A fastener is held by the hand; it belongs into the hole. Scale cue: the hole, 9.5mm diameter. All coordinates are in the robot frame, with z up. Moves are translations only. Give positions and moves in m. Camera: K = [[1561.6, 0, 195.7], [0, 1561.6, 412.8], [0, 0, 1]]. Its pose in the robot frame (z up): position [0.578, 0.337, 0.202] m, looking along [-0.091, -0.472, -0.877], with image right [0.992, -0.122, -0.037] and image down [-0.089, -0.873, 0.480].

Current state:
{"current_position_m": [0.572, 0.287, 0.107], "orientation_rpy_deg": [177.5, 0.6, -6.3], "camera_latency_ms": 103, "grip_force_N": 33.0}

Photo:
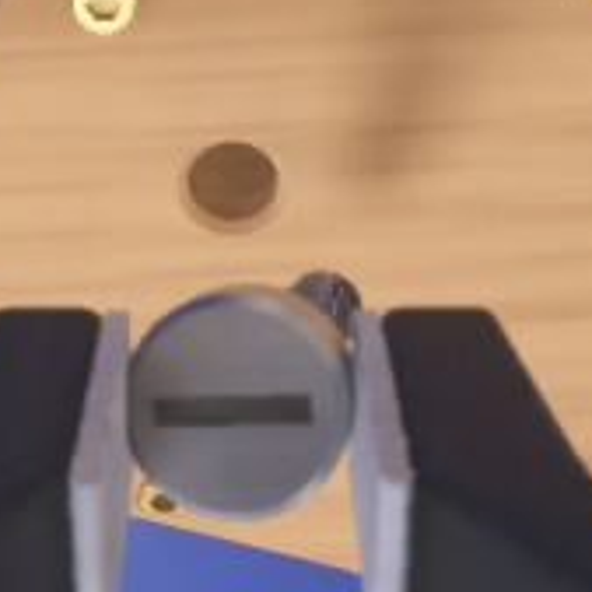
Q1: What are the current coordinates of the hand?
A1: [0.572, 0.287, 0.107]
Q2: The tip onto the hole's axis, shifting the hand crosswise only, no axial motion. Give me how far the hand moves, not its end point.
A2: [-0.008, 0.007, 0.001]
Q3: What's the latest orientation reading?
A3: [177.5, 0.6, -6.3]
